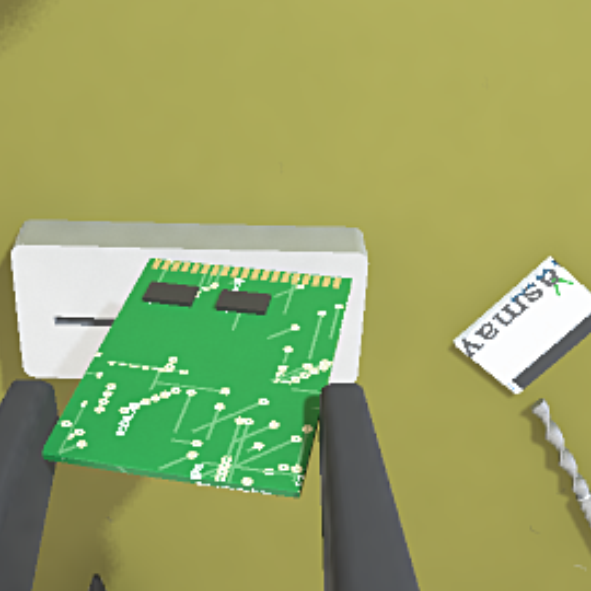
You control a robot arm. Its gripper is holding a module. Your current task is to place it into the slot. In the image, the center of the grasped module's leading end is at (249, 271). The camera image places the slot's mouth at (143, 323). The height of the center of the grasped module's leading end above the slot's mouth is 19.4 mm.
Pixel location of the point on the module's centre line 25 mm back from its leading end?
(219, 344)
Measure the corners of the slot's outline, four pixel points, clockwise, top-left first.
(53, 316), (234, 321), (234, 329), (54, 324)
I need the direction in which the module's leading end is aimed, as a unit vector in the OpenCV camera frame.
[0.19, -0.46, 0.87]
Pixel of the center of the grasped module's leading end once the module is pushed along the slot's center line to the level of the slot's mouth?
(249, 224)
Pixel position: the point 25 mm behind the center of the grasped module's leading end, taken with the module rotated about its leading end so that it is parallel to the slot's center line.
(249, 343)
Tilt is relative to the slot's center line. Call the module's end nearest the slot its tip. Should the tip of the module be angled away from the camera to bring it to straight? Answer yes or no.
yes
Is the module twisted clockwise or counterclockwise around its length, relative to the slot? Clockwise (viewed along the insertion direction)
Counterclockwise
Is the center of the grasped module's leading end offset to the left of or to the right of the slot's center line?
Right
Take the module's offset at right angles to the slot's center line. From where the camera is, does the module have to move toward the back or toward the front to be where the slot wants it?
back
